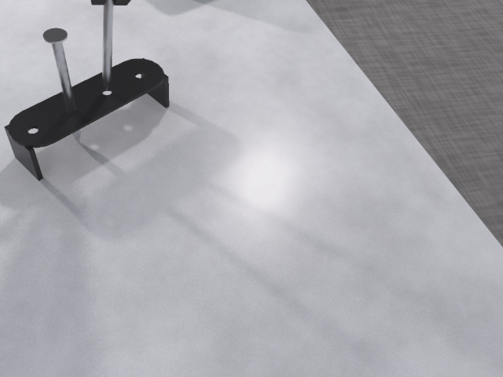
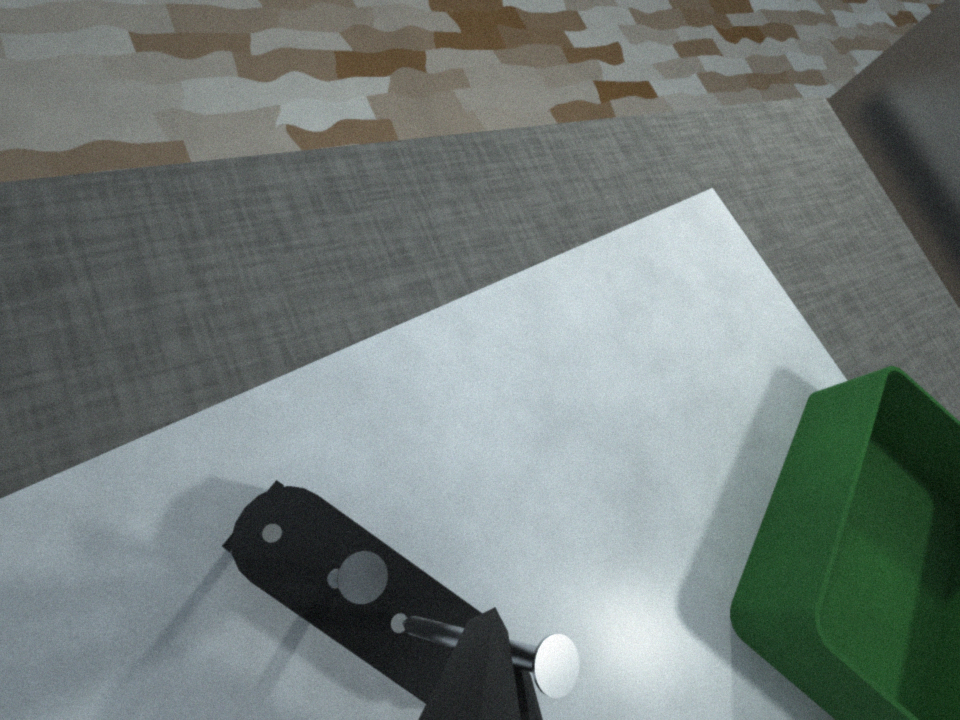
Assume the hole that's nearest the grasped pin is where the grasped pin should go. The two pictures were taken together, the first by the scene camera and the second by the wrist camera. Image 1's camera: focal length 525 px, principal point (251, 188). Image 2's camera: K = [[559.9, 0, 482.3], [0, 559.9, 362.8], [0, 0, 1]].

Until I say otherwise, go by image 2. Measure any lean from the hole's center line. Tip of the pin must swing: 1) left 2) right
2
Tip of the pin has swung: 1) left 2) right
1
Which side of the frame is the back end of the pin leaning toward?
Right
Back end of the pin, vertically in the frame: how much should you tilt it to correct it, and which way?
3°, up
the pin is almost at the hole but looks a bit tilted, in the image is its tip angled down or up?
its tip is angled up.
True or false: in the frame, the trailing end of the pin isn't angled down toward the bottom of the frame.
False
